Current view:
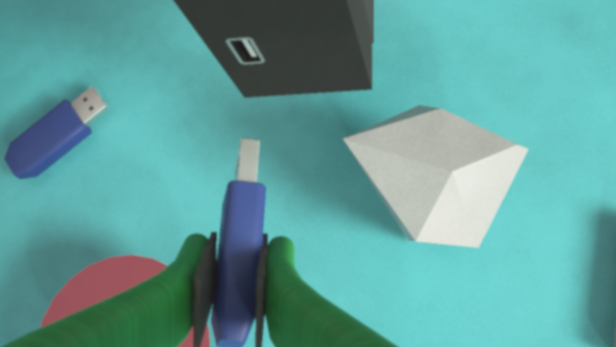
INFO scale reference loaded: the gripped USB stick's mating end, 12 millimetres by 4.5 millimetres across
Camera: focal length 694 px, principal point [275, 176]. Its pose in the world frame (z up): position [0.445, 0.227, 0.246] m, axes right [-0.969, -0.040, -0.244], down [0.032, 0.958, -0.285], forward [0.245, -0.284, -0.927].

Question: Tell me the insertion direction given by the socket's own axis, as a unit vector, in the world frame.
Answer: [0.00, -1.00, 0.00]
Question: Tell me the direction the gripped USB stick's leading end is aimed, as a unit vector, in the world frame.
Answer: [0.01, -0.99, -0.12]
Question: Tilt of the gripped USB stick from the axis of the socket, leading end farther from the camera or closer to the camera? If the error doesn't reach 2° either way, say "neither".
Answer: farther
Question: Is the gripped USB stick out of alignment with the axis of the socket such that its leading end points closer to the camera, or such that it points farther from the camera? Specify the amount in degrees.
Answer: 7° farther
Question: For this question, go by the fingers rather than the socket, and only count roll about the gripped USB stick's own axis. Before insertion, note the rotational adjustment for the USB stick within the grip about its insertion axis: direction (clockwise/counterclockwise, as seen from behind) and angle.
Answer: Counterclockwise, 9°
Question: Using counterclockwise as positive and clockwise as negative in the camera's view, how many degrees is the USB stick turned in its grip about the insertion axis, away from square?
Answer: -9°
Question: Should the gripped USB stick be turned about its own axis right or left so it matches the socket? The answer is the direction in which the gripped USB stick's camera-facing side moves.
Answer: left
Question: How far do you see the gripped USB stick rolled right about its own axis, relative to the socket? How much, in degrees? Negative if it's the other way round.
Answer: 23
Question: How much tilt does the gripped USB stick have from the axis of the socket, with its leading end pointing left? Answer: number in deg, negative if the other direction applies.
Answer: -2
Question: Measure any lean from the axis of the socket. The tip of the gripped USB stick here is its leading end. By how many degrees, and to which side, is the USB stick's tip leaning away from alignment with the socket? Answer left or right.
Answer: 2 degrees, right
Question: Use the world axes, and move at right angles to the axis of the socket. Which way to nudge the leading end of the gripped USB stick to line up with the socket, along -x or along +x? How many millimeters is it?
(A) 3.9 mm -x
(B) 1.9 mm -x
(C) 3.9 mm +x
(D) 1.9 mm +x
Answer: D
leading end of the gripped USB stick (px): [247, 149]
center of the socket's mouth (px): [245, 51]
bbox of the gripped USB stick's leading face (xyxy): [236, 137, 260, 160]
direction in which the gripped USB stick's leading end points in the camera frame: [0.06, -0.92, 0.40]
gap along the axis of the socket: 26.8 mm
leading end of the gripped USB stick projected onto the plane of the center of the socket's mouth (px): [253, 50]
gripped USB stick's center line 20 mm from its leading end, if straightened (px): [243, 228]
